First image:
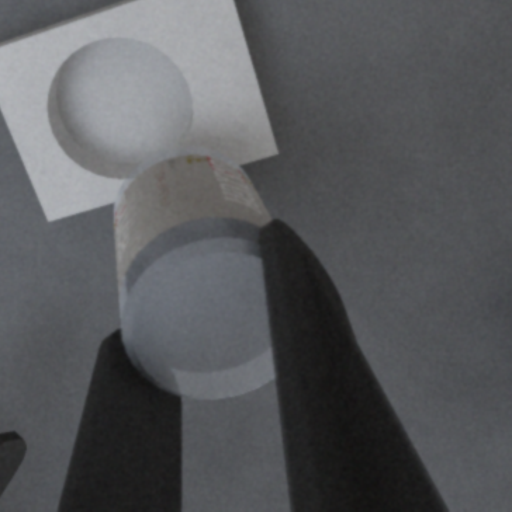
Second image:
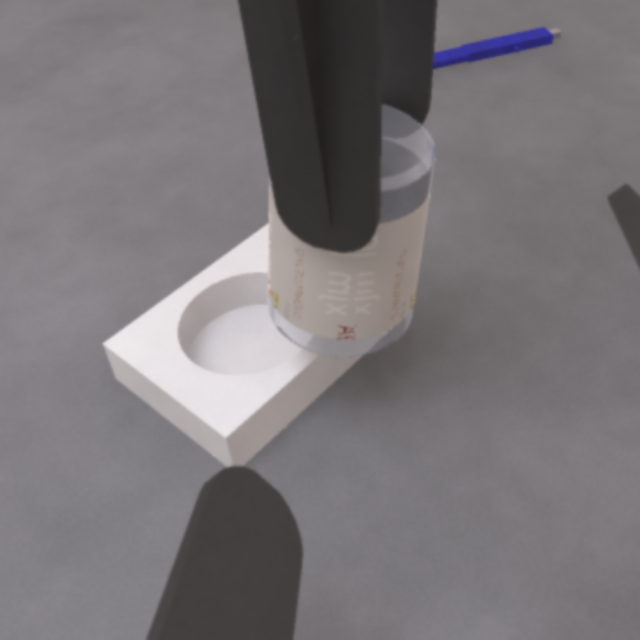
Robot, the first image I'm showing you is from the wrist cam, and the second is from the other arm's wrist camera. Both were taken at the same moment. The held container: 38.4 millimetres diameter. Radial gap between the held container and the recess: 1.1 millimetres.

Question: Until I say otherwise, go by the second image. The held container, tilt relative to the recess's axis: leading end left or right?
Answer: left
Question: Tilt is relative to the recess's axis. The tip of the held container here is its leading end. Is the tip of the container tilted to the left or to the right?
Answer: The tip is tilted to the left.
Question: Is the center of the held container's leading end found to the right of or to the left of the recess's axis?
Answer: right
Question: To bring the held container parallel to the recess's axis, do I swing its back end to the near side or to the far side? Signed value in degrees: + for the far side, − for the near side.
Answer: -1
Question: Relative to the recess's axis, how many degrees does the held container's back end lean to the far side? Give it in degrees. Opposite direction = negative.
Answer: +1
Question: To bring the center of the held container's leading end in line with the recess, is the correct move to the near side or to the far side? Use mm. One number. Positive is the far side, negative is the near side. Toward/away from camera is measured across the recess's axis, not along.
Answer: +15.9
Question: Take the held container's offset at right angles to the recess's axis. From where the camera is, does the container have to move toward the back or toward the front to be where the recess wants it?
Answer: back
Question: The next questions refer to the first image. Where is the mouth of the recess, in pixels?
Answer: (119, 110)
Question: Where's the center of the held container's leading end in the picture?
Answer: (185, 210)
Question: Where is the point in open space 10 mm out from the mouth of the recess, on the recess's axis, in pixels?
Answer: (115, 120)
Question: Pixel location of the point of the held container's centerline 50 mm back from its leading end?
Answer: (215, 317)
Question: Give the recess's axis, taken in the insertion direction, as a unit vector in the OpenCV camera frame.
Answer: [0.05, -0.35, 0.94]
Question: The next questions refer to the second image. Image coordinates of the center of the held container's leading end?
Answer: (340, 309)
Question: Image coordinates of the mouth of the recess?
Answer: (248, 320)
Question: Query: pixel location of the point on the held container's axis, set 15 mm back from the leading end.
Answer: (343, 266)
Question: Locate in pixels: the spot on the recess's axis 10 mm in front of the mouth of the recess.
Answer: (242, 295)
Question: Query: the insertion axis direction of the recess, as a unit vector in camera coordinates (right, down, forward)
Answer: [0.07, 0.78, 0.63]
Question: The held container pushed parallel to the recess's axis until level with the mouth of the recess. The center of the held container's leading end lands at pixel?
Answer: (344, 345)
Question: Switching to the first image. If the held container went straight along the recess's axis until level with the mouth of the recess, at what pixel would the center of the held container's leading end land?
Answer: (185, 191)
